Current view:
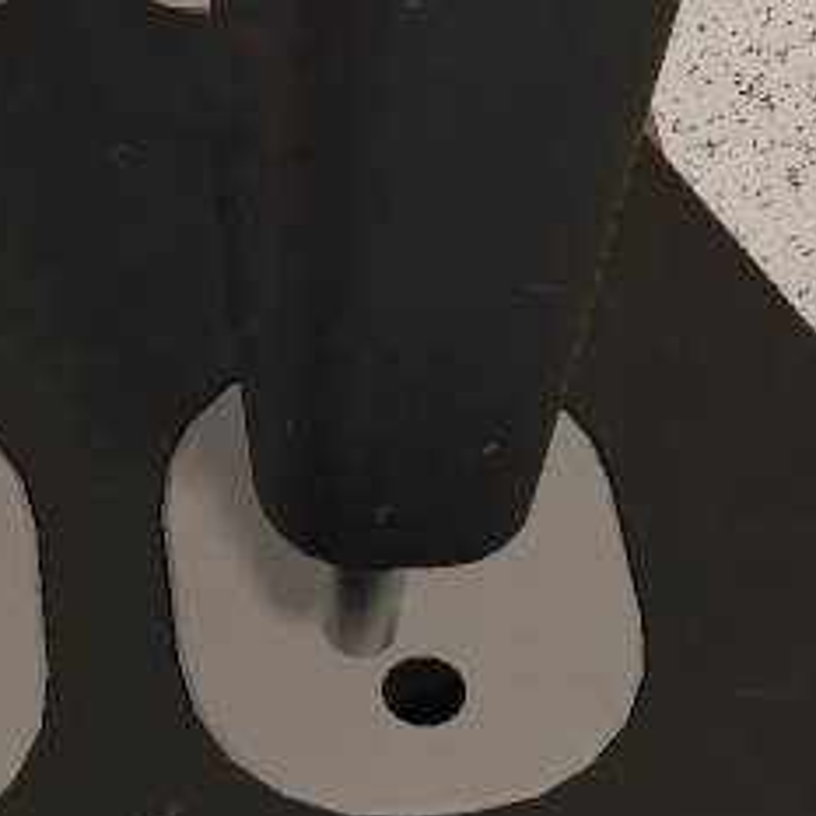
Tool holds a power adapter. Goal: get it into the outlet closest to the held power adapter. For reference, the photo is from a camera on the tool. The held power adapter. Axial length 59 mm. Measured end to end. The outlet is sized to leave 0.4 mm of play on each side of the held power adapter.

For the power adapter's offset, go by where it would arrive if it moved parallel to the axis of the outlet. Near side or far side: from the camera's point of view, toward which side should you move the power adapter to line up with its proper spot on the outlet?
Far side
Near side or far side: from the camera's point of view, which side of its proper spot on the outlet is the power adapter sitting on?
Near side
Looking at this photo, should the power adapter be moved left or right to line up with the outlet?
It should be moved right.
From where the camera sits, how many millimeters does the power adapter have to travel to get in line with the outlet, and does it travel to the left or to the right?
4.1 mm, to the right
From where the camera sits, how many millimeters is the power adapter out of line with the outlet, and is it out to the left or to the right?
4.1 mm, to the left
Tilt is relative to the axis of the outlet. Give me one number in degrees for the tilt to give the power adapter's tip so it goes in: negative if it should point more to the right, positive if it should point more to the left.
-5°
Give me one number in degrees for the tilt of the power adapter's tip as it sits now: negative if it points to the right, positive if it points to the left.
+5°
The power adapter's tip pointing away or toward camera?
away
